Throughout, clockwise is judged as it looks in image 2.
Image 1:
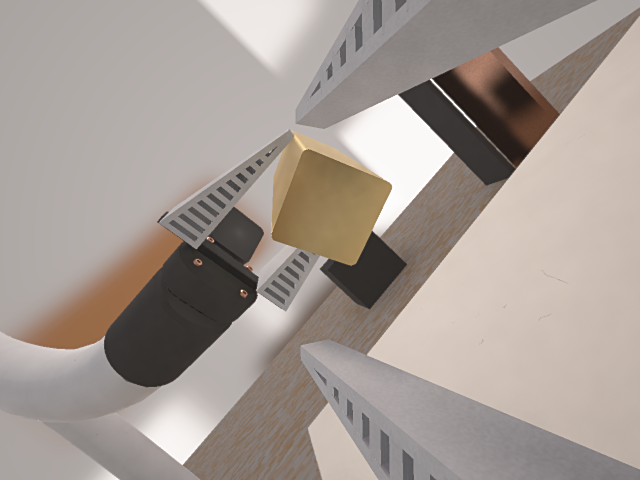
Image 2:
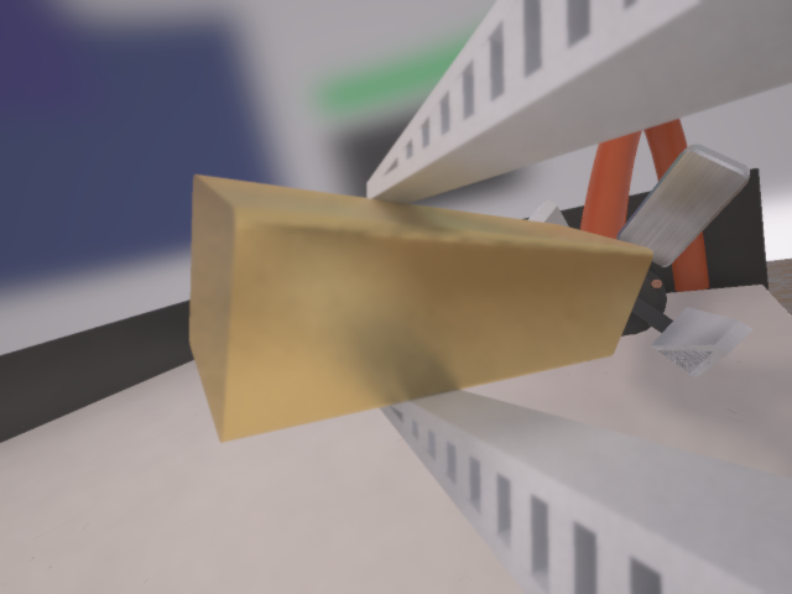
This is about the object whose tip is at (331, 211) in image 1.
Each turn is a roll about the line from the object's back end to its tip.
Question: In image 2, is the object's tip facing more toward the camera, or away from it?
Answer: Away
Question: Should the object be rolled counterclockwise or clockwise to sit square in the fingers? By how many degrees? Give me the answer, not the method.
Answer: Counterclockwise, 21 deg
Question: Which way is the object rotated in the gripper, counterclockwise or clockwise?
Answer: Clockwise
